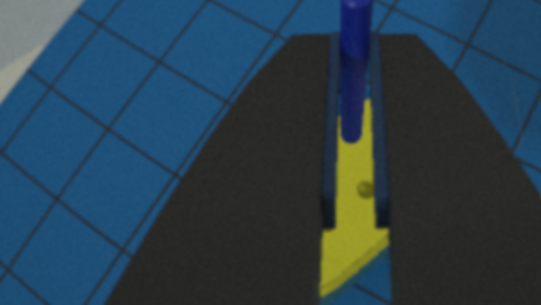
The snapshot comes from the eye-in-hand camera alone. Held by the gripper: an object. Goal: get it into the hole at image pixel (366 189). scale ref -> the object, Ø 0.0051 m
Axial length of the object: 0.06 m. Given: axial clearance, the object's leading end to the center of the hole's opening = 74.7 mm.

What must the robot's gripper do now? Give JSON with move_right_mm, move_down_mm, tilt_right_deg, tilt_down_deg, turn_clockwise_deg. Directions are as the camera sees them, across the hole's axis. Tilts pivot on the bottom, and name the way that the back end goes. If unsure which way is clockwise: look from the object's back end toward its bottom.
{"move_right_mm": 4.9, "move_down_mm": -7.7, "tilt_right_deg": -1, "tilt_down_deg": 0, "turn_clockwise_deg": 0}

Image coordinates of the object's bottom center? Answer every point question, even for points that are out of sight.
(351, 134)

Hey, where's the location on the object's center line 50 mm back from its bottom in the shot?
(355, 24)

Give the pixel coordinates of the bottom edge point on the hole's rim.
(366, 199)

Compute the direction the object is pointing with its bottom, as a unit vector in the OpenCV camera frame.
[-0.01, 0.50, 0.87]

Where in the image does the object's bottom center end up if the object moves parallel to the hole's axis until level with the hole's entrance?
(352, 210)

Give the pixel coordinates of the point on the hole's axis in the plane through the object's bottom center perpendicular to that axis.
(371, 104)
